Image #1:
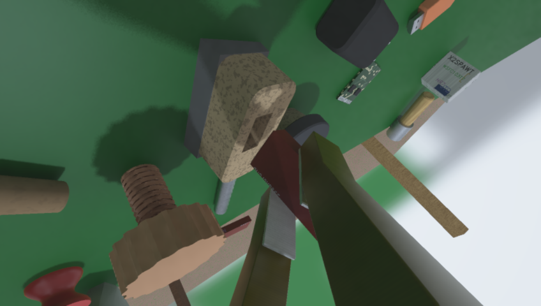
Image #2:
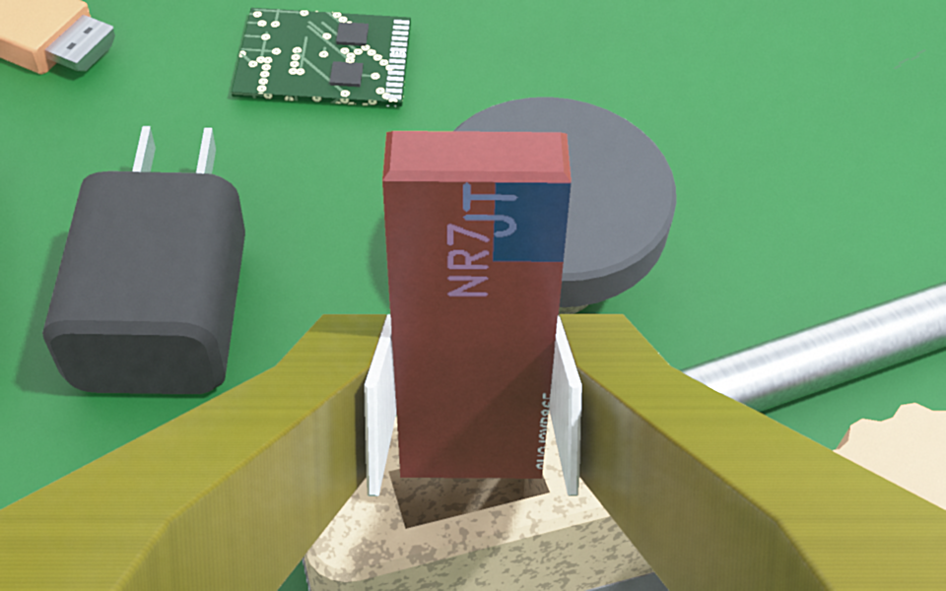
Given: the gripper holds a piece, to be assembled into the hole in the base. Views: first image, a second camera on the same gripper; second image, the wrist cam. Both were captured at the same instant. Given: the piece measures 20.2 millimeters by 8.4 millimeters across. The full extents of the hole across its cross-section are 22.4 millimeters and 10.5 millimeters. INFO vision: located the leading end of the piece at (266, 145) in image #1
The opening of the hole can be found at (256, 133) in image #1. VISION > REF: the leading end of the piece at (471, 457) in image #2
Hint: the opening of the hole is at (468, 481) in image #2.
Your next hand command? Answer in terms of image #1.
Turn the piece 16.6° counterclockwise, as seen from its rear end. Shift the piece 1 mm right. Then push it straight in.
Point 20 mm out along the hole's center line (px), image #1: (285, 164)
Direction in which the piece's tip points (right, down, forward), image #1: [-0.65, -0.69, 0.31]
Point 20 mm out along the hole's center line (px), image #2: (469, 399)
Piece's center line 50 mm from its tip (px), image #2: (475, 198)
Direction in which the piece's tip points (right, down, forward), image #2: [-0.01, 0.69, 0.72]
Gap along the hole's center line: 8 mm
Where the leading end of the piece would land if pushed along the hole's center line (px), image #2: (470, 487)
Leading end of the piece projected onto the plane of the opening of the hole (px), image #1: (255, 134)
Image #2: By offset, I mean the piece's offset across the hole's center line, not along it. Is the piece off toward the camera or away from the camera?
toward the camera
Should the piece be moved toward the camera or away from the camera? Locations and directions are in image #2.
away from the camera
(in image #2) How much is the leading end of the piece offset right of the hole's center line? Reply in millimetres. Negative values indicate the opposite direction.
0
